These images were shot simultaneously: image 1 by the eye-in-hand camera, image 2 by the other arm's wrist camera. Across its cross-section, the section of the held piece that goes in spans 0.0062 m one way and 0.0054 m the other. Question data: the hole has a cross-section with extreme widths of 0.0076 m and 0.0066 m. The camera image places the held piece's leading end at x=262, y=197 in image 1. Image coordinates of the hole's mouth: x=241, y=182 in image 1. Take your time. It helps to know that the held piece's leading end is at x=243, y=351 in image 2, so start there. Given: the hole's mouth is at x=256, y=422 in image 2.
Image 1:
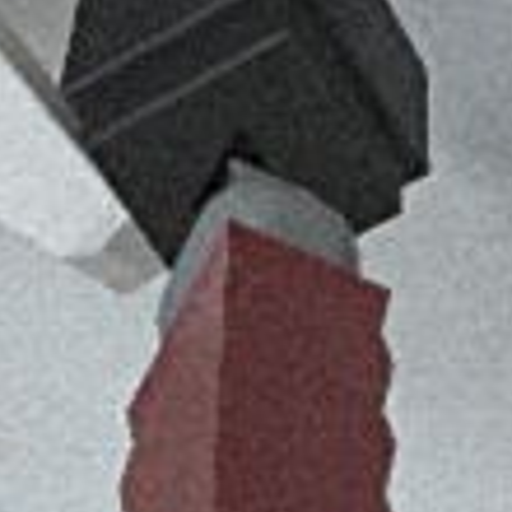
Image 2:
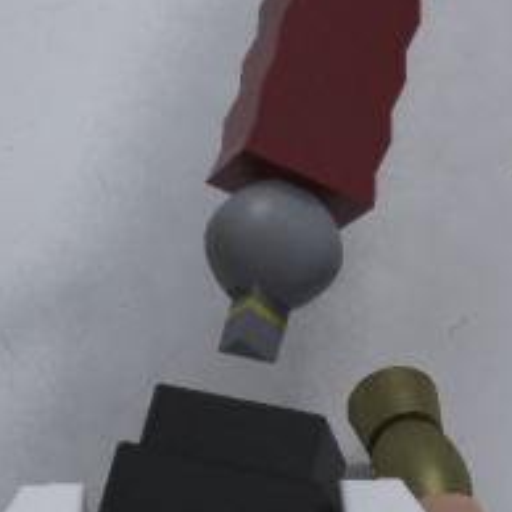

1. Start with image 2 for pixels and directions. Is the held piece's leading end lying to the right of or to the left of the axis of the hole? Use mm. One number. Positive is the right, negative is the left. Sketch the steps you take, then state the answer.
Tip at x=243, y=351, hole at x=256, y=422
Gap along the axis ≈ 6.5 mm
Pushed straight in, it lands at x=227, y=413
Its miss has a component of 30.2 px to the left
Scale that way ≈ 10.14 px/mm
Offset = 30.2 / 10.14 = 3.0 mm
=> -3.0

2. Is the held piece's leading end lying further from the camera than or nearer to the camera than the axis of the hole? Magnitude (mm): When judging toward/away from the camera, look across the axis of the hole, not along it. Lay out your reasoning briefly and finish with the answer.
Image 2: tip at x=243, y=351, hole at x=256, y=422
Image 1: tip at x=262, y=197, hole at x=241, y=182
Let g be the gap along the axis, d the offset away from image 2's camera, and s the offset to the right in image 2
s ≈ -3.0 mm
In image 2 it looks 6.4 mm out along the axis: 0.97 g - 0.24 d = 6.4
In image 1 it looks 1.4 mm across the axis (right is positive): 0.78 d - 0.62 s = 1.4
Solving: g = 6.5 mm, d = -0.6 mm
=> nearer, 0.6 mm

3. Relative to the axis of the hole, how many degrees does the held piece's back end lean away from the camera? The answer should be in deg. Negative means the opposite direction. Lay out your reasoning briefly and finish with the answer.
Tip at x=243, y=351
30 mm back along its center line: x=315, y=96
If it were straight, that would be at x=314, y=91
The difference has a component of 4.1 px further from the camera
At about 4.28 px/mm, that's 4.1 / 4.28 = 1.0 mm
Its back end leans asin(1.0 / 30) = 2° that way, so its tip points nearer to the camera
=> 2

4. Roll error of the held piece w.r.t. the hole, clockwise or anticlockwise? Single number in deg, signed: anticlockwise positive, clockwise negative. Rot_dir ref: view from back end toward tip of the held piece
33
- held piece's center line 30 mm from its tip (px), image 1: x=251, y=473
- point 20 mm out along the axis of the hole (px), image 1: x=227, y=340
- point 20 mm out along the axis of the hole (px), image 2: x=304, y=239
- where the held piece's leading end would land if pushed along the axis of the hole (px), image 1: x=265, y=149

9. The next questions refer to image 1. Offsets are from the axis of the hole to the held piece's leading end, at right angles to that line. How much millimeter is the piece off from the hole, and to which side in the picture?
1.5 mm to the right
